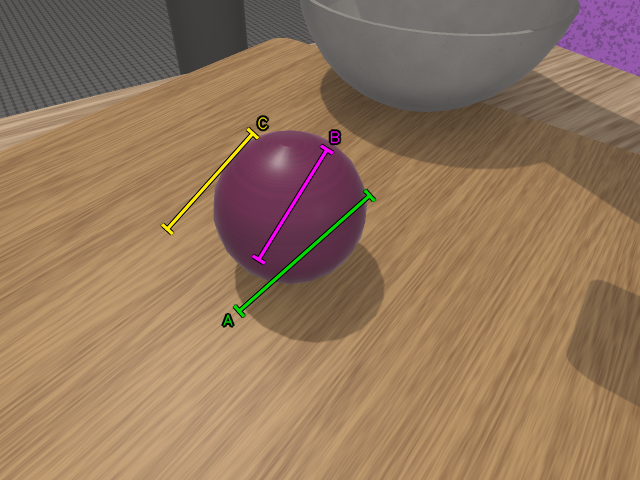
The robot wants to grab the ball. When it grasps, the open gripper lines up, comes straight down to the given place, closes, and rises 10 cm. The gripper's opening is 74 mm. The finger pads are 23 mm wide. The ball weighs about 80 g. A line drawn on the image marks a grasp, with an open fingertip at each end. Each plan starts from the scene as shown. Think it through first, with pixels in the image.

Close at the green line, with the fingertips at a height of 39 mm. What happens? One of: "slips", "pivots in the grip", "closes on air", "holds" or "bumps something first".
Open fingertips: (239, 311) and (369, 195)
Way in: a finger hits the ball at (351, 163).
Answer: bumps something first

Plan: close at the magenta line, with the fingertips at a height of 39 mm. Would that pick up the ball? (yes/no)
Open fingertips: (258, 259) and (326, 149)
Way in: clear.
The fingers overlap it by 24 mm from their tips.
Width at the pads: 60 mm
Once gripped, the pads press on it about 10° from head-on.
Weight: about 80 g
Center of mass: (290, 208), 3 mm horizontally from the middle of where it's gripped
The pads can hold that.
Answer: yes
